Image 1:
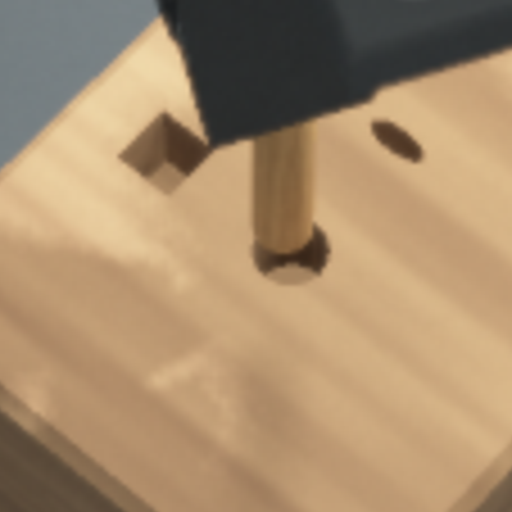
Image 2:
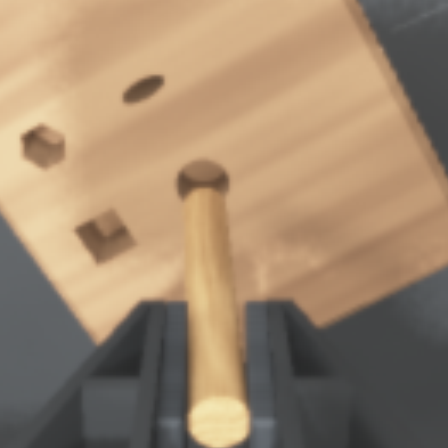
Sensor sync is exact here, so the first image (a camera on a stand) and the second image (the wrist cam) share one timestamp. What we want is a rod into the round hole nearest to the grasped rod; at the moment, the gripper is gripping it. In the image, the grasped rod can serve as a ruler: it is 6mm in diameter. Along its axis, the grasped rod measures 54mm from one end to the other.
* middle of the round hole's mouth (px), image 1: (290, 250)
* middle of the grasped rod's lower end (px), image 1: (282, 225)
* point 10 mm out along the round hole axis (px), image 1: (290, 203)
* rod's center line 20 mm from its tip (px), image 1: (284, 133)
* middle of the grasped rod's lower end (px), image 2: (204, 207)
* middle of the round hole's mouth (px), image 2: (202, 184)
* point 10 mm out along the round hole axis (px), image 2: (202, 211)
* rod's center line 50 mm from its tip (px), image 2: (217, 397)
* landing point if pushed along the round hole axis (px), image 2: (205, 190)
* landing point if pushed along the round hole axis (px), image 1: (283, 256)
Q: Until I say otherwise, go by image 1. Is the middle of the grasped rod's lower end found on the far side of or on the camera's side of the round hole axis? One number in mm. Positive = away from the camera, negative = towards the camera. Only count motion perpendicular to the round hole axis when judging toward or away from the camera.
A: -1
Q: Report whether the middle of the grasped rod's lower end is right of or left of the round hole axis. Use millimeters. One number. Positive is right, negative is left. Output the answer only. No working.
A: -1
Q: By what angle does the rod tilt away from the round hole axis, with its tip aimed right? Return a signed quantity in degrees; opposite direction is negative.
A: -1
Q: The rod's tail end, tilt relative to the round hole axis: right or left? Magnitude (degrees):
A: right, 1 degree
